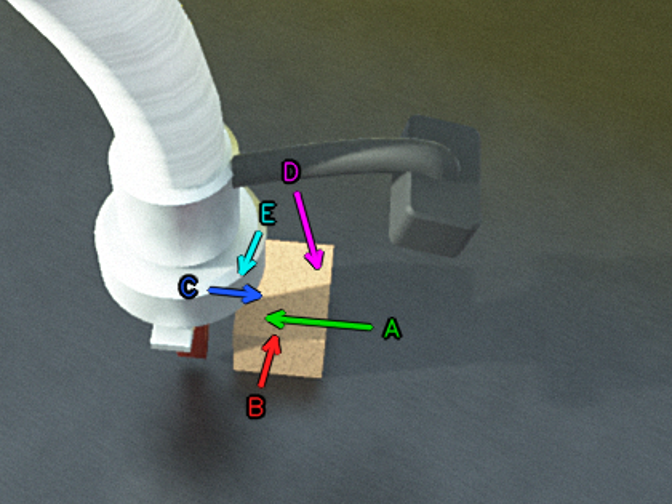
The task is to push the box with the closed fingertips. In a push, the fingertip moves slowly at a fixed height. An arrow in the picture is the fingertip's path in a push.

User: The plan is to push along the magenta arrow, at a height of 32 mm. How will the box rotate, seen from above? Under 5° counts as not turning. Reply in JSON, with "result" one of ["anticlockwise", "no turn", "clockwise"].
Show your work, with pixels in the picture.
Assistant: The push goes from (297, 193) to (317, 266).
In the picture, it goes mostly down.
The center of mass is at (283, 307). Projected to the push's height, it's at (284, 294).
The push's line passes right of the center of mass.
Pushing down, right of the center of mass, turns it clockwise.
Answer: {"result": "clockwise"}
